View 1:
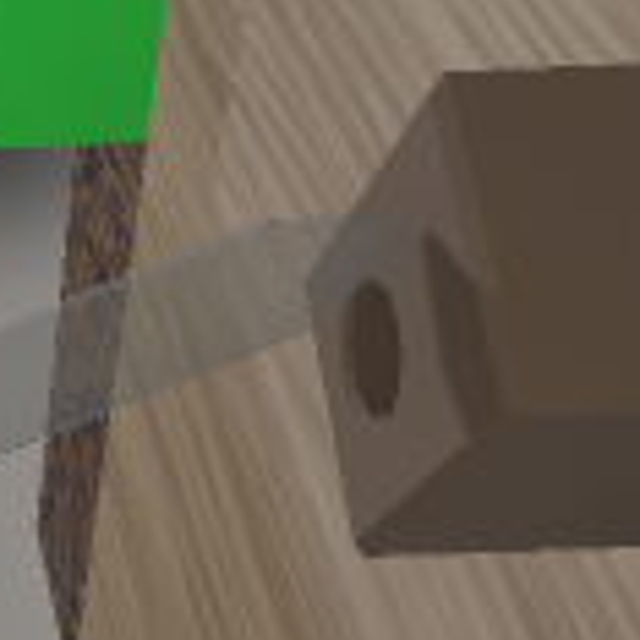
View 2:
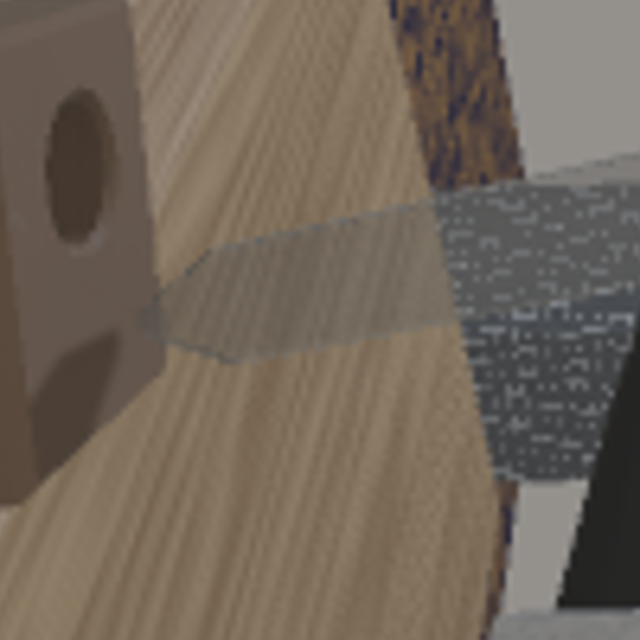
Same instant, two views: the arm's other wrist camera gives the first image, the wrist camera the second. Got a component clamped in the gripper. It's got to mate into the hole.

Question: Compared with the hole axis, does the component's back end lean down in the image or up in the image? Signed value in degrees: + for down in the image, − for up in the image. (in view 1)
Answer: 20.6
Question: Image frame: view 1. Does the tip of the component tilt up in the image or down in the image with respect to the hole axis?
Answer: up
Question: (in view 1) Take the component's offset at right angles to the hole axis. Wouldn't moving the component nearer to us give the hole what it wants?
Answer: No
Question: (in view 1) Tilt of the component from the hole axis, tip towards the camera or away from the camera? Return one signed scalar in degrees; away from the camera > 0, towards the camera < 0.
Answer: -5.6
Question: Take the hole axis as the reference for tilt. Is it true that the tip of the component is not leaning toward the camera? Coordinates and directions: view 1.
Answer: No
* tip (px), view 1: (394, 230)
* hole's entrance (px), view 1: (369, 352)
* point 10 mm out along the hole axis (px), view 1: (270, 356)
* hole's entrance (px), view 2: (83, 172)
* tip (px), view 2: (146, 322)
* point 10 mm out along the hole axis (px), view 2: (189, 168)
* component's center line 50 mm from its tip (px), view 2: (596, 227)
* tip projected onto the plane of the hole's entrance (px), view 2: (123, 323)
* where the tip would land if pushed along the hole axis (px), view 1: (419, 229)
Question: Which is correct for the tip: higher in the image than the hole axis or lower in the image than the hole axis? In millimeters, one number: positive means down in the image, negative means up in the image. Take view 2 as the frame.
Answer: 14.5
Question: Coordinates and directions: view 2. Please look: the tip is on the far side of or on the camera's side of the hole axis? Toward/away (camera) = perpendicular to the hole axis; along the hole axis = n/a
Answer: far side
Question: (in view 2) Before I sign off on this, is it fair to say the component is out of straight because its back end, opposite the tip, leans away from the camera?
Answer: No
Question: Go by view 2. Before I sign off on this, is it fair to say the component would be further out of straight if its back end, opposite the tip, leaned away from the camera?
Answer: No
